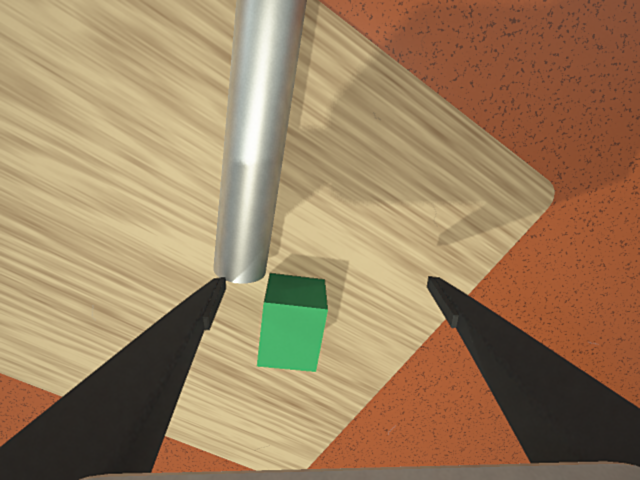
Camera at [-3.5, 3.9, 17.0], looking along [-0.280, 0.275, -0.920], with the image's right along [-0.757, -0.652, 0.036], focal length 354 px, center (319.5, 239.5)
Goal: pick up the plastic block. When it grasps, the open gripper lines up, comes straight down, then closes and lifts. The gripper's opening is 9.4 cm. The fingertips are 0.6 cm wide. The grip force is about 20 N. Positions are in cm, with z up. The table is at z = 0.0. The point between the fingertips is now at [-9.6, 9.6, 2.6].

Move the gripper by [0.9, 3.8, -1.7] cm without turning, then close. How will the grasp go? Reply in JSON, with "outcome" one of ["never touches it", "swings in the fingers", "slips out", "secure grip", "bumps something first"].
{"outcome": "secure grip"}

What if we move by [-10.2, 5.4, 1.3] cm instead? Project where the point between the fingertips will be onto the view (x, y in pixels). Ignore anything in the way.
[402, 461]

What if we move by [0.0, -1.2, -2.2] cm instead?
[340, 245]
